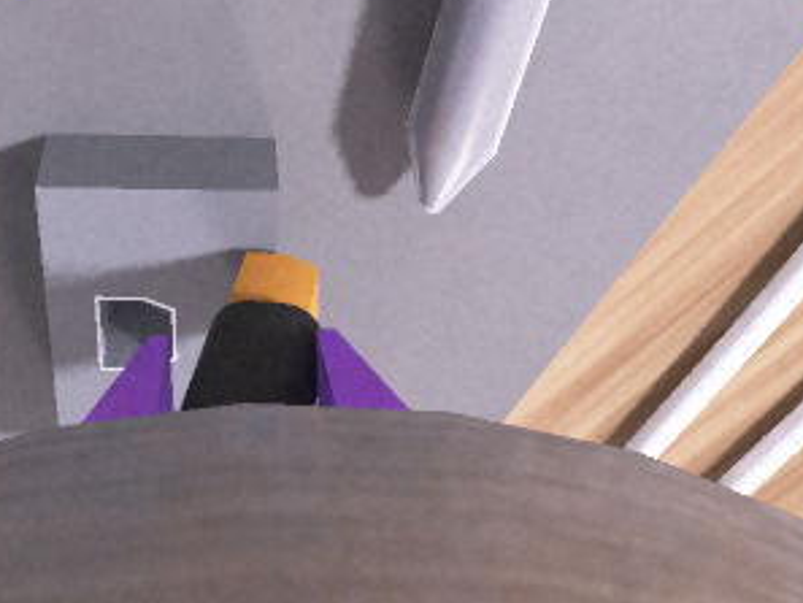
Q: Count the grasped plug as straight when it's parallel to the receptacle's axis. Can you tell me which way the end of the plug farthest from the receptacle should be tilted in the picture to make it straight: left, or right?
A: Right

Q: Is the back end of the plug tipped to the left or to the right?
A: left

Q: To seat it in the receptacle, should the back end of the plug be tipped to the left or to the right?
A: right

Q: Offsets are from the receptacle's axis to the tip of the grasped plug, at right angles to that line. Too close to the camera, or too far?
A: Too close.

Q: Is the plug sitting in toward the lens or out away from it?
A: in

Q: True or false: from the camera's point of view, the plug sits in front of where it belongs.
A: True

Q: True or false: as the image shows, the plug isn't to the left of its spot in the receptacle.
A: True

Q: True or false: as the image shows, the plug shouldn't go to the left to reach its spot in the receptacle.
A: False

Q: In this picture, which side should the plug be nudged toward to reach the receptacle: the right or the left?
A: It should be nudged toward the left.

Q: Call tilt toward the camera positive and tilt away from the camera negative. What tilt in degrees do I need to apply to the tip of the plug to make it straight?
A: +5°

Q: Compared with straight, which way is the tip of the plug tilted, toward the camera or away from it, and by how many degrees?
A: Away from the camera, 5°
